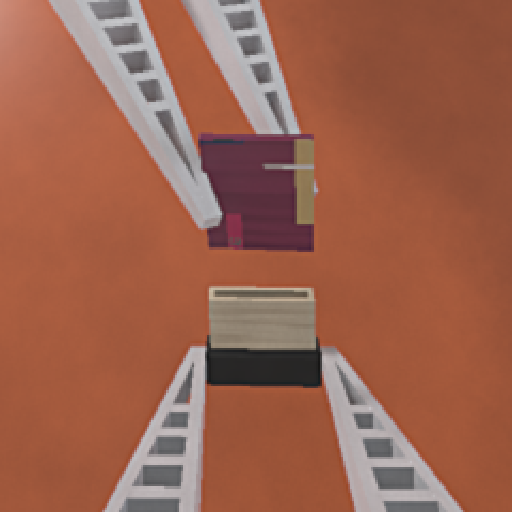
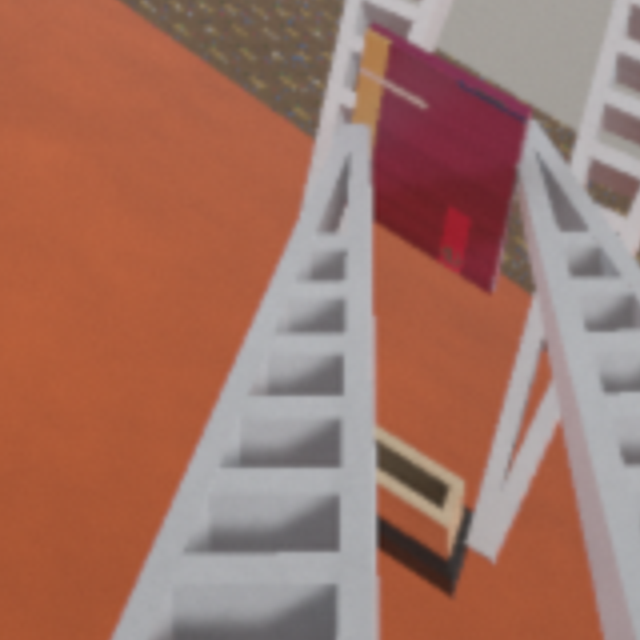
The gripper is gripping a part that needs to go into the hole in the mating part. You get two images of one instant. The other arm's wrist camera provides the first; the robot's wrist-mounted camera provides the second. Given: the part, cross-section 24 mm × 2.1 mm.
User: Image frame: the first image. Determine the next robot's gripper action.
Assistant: Swing the part's back end 17.9° further from the camera, pivoting on its leading end. Turn it 3.4° anticlockwise, as seen from its back end. Shift the part 18.1 mm further from the camera. Then push it straight in.
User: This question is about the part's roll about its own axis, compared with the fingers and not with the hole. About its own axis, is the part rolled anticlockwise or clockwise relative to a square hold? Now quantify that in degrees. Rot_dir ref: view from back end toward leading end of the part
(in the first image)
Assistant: Clockwise, 29.5°
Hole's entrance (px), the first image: (260, 293)
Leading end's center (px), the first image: (260, 246)
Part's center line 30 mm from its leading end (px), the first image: (255, 144)
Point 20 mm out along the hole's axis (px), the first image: (258, 223)
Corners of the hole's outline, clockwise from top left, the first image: (214, 290), (307, 290), (308, 297), (213, 296)
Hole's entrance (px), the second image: (366, 446)
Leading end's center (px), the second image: (416, 242)
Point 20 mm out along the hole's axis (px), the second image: (361, 391)
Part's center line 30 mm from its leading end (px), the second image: (445, 78)
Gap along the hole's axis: 23.8 mm
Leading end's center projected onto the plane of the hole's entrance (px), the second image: (417, 313)
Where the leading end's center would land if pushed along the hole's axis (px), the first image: (263, 340)
